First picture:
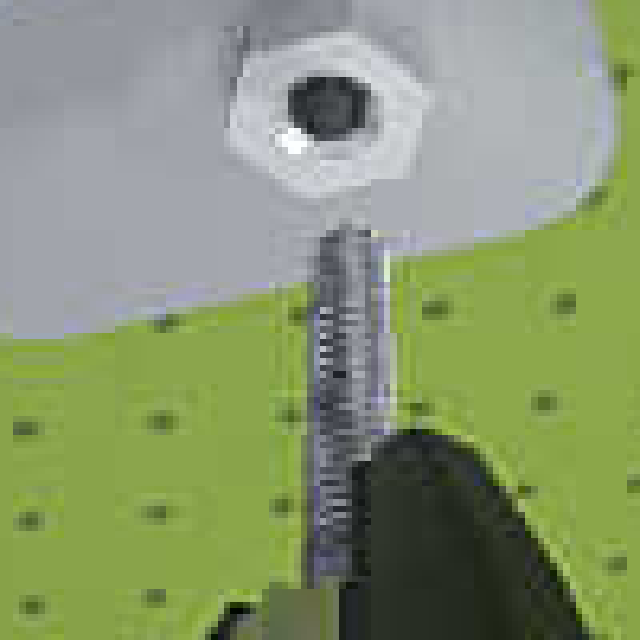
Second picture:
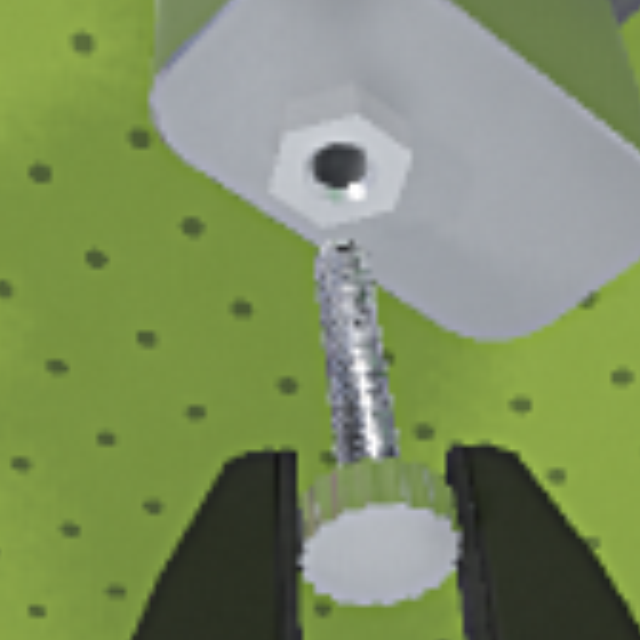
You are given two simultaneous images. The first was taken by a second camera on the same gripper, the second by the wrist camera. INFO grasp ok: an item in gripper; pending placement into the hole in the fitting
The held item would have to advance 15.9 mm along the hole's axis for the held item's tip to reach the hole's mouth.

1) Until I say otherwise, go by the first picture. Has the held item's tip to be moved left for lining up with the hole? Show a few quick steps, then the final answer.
Tip at (349, 251), hole at (327, 117)
Gap along the axis ≈ 15.9 mm
Pushed straight in, it lands at (348, 118)
Its miss has a component of 20.6 px right
Scale that way ≈ 12.51 px/mm
Offset = 20.6 / 12.51 = 1.6 mm
So: yes
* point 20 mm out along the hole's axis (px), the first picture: (326, 288)
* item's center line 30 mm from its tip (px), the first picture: (350, 600)
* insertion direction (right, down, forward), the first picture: [0.01, -0.67, 0.74]
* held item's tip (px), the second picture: (340, 258)
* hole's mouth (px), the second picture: (340, 172)
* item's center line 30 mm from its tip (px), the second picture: (371, 479)
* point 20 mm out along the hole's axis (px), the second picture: (349, 295)
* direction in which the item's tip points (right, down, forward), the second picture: [-0.10, -0.63, 0.77]
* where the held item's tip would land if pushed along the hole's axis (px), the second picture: (334, 163)
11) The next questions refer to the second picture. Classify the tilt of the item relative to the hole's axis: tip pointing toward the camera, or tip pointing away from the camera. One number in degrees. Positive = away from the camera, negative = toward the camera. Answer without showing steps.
+1
